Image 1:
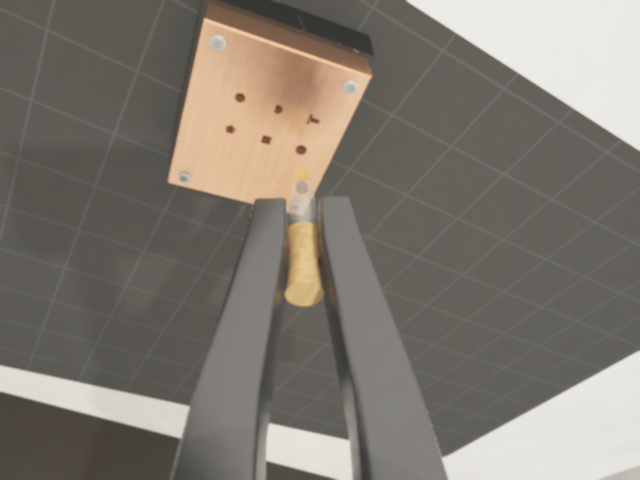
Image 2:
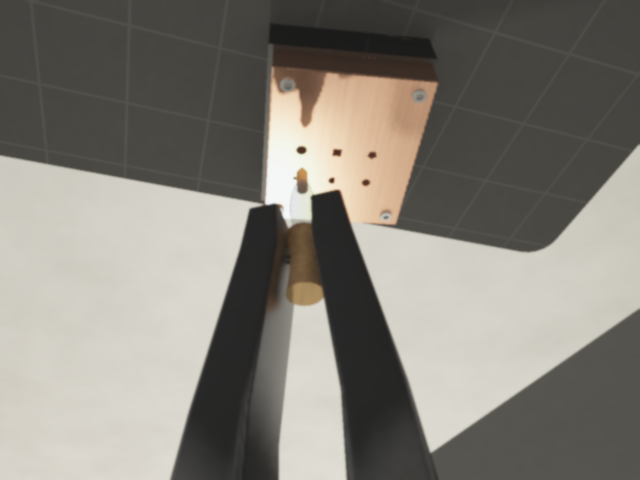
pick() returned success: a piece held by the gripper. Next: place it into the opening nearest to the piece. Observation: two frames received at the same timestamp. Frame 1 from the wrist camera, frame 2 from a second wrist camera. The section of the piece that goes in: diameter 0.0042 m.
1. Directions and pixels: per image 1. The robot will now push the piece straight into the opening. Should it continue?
Yes. It's lined up and straight, so push it straight in.
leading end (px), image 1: (301, 169)
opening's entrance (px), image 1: (301, 150)
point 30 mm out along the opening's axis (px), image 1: (302, 204)
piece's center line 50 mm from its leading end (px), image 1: (304, 278)
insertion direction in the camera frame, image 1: [-0.04, -0.72, 0.70]
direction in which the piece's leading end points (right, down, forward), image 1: [-0.04, -0.72, 0.70]
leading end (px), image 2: (301, 169)
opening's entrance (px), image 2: (301, 150)
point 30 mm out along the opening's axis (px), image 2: (302, 204)
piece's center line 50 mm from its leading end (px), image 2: (304, 278)
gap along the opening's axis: 11 mm
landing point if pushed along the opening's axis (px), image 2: (301, 150)
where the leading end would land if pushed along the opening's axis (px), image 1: (301, 150)
